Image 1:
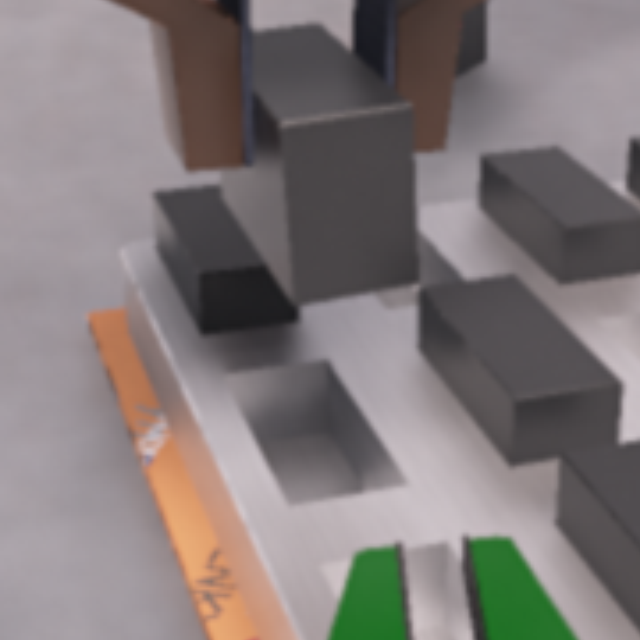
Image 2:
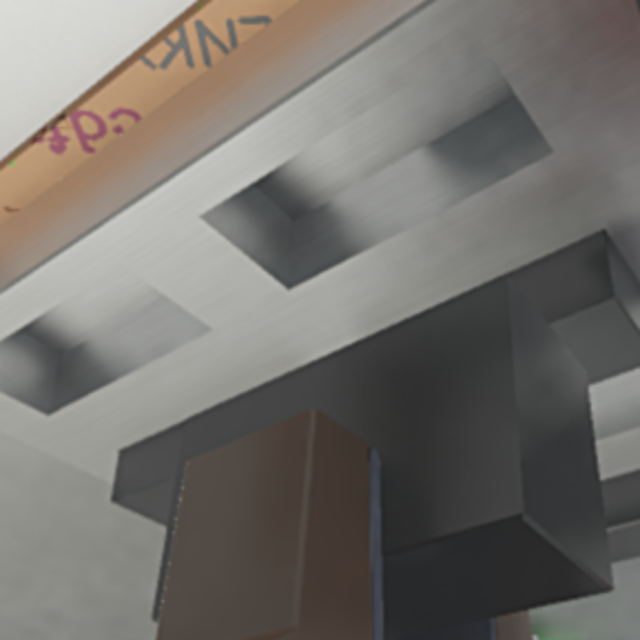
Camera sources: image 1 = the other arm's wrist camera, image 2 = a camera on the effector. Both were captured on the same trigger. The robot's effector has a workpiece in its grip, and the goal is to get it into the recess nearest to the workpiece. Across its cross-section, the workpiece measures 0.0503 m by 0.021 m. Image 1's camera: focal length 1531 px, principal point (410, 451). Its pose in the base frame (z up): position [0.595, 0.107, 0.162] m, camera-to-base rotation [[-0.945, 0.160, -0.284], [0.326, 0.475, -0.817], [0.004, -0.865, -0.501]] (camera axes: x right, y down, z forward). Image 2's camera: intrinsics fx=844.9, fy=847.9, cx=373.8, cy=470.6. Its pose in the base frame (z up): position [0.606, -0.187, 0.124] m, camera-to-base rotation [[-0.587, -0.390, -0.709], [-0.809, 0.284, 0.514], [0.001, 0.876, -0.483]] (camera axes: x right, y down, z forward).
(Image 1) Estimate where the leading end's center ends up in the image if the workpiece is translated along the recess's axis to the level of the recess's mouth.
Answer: (319, 425)
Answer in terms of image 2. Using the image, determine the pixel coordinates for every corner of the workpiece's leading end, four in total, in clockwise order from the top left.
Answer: (190, 416), (505, 273), (581, 367), (285, 477)
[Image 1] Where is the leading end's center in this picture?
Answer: (314, 239)
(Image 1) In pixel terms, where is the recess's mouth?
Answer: (309, 426)
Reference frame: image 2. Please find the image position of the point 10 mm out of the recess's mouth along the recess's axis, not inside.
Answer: (368, 234)
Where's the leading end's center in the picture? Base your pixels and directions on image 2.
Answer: (375, 393)
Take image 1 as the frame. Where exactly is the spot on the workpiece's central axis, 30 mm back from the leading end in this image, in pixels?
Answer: (301, 68)
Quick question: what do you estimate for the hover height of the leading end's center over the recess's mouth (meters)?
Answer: 0.0367 m
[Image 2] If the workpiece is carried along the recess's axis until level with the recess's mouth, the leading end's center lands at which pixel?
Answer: (375, 193)
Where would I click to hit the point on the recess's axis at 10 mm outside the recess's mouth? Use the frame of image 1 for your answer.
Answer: (308, 378)
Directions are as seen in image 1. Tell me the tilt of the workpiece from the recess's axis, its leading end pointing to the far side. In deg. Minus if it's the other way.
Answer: 1
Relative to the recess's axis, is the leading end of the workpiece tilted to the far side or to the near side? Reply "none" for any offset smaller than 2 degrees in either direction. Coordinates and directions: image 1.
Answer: none
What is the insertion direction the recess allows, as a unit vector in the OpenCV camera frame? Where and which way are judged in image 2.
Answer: [0.00, -0.88, 0.48]
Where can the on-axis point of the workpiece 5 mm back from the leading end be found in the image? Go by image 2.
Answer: (374, 424)
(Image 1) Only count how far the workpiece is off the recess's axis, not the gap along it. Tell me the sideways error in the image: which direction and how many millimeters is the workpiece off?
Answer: Right, 1.9 mm
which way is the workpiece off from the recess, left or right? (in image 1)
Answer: right
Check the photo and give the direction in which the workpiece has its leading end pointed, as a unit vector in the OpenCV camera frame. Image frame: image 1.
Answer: [0.04, 0.86, 0.52]
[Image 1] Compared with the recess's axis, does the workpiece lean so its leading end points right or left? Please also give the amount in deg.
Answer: right, 2 degrees
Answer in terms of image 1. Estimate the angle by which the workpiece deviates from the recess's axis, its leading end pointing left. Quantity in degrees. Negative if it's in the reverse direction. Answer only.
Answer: -2
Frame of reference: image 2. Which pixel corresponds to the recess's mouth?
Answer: (368, 185)
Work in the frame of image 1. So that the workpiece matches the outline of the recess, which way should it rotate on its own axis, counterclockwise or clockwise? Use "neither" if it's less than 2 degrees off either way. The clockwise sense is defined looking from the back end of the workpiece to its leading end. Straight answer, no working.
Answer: neither
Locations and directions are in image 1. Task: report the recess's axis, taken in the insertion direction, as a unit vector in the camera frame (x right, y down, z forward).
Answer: [0.00, 0.87, 0.50]
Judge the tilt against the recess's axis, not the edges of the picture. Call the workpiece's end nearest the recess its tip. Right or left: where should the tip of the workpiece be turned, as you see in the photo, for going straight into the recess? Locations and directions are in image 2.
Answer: left
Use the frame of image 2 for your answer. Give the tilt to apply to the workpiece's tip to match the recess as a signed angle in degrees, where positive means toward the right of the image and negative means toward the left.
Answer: -2°
